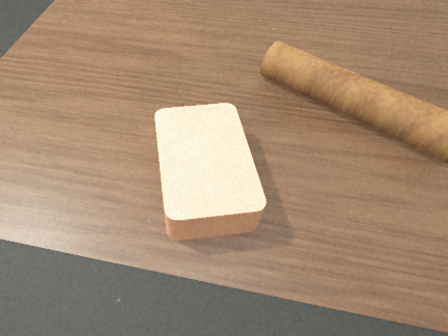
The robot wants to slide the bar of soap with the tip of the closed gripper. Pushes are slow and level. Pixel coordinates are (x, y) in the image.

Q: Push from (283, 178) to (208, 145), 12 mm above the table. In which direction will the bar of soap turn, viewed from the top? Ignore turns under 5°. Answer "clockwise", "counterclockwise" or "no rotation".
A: counterclockwise
